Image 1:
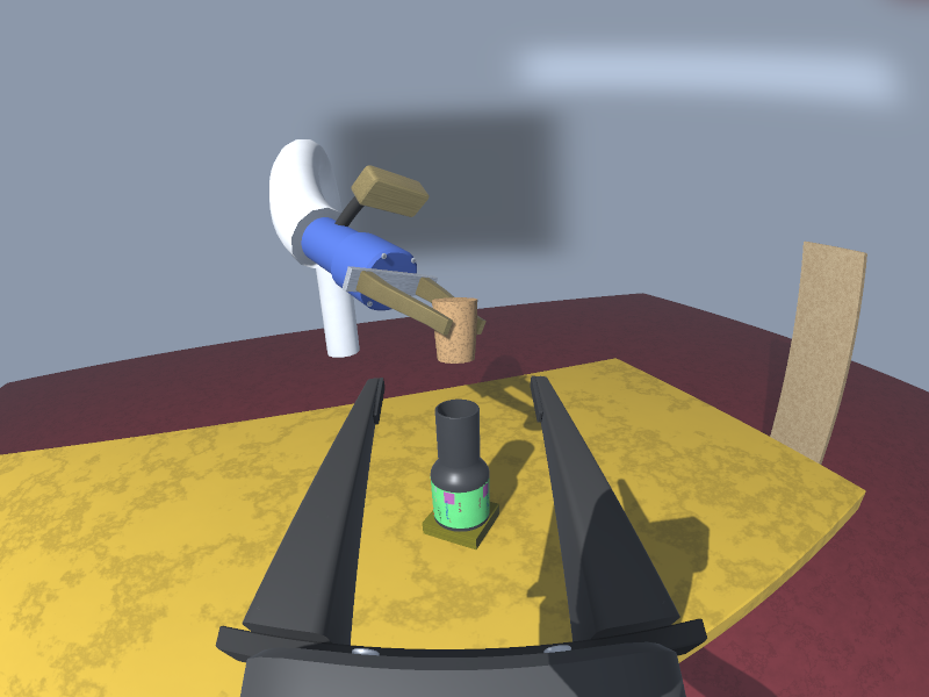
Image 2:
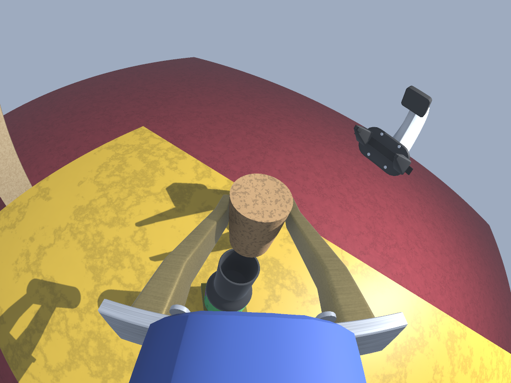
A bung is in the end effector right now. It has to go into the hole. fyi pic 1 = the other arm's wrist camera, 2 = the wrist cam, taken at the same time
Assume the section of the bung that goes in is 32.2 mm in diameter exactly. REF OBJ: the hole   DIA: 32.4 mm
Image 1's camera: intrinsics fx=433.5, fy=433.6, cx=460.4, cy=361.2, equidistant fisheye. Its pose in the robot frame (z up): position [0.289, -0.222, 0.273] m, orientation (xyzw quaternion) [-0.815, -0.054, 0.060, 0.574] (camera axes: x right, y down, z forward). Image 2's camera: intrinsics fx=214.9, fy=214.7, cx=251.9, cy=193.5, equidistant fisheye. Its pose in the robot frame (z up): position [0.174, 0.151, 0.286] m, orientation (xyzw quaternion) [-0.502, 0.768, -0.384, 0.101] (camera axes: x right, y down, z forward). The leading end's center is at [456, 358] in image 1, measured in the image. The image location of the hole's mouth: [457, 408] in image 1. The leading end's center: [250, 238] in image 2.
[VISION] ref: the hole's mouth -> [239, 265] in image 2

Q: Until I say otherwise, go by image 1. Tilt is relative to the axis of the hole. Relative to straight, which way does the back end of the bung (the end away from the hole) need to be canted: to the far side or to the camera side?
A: Camera side
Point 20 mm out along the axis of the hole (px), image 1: [456, 385]
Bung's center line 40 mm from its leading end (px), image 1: [454, 306]
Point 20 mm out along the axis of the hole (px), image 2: [244, 255]
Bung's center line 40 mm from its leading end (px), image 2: [260, 202]
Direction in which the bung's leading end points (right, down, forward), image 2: [-0.15, 0.67, 0.73]
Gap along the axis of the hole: 42.0 mm
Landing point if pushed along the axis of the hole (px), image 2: [239, 264]
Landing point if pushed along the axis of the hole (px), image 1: [458, 408]
